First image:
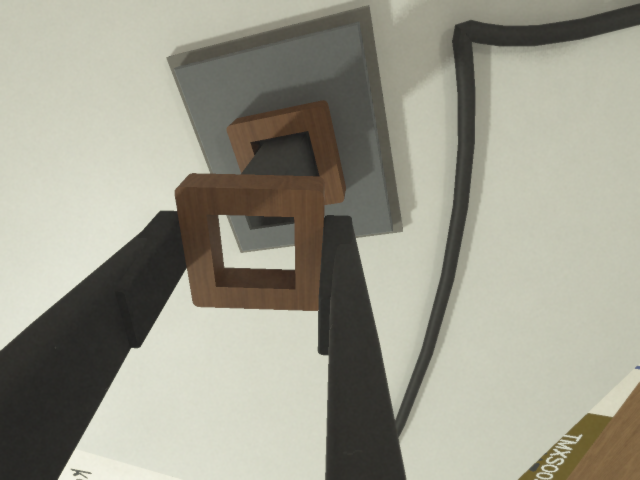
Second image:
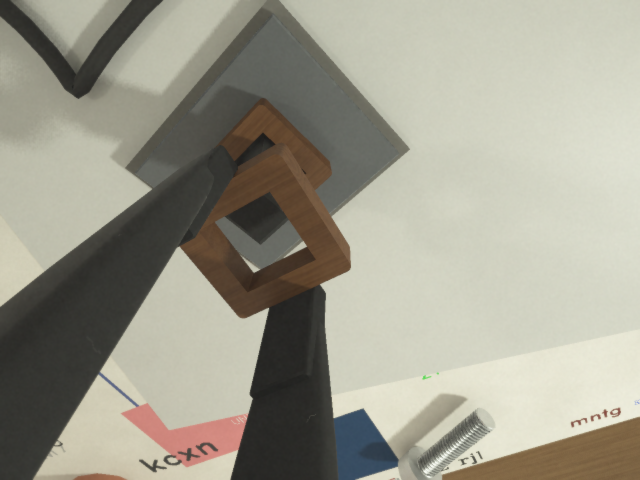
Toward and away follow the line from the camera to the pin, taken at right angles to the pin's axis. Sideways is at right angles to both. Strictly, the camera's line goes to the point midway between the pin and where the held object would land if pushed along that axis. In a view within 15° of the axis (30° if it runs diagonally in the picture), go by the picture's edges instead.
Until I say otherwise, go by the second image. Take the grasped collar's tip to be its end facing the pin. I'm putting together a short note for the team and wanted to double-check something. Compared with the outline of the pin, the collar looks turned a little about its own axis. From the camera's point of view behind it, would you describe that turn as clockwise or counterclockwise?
Clockwise
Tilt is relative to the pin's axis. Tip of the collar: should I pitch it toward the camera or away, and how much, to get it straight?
Toward, 2°
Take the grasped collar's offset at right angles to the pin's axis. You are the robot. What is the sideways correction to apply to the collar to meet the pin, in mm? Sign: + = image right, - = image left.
-2.3 mm
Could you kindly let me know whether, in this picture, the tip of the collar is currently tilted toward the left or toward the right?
The tip is tilted toward the right.
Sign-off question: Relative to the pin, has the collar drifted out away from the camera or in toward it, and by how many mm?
In toward the camera, 3.3 mm
